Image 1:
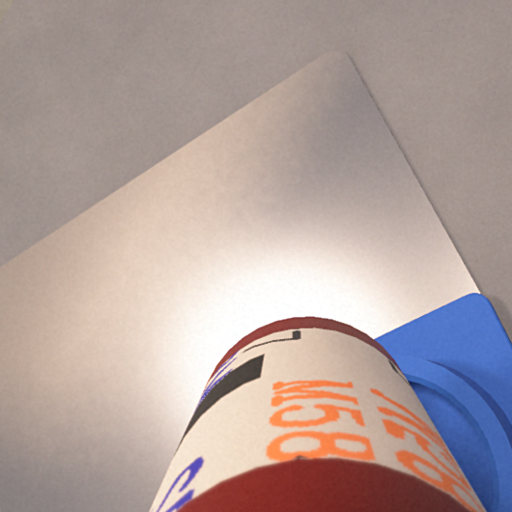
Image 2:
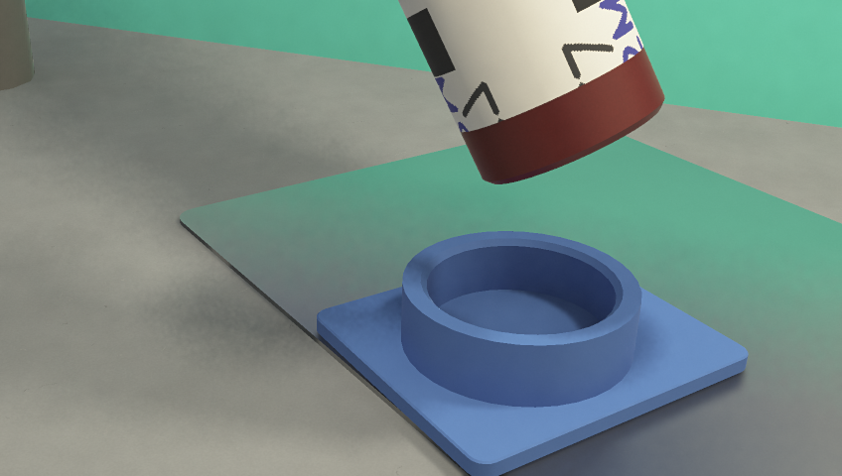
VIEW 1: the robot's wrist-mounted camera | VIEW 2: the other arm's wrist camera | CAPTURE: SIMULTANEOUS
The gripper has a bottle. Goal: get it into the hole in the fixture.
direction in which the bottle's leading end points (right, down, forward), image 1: [0.00, 0.00, 1.00]
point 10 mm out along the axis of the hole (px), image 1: [384, 481]
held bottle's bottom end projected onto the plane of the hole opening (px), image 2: [557, 308]
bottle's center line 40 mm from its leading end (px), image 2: [517, 15]
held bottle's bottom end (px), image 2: [574, 143]
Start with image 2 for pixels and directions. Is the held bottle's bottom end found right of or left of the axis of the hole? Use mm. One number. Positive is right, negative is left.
12.3
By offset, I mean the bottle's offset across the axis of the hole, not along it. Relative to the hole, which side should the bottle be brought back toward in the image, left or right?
Left
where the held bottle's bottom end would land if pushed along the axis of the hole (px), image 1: [373, 418]
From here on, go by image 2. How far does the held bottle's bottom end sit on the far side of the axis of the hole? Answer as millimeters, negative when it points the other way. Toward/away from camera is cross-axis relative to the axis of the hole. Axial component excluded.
-14.9
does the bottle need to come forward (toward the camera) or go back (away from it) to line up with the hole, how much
back, 14.9 mm
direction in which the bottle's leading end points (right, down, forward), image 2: [0.43, 0.88, 0.18]
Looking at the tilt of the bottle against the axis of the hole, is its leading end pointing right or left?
right
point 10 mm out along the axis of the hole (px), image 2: [523, 255]
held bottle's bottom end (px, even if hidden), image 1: [307, 421]
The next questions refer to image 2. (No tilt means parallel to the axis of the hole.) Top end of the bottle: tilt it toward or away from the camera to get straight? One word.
toward
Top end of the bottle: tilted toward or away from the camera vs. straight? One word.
away
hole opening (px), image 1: [393, 478]
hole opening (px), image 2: [521, 282]
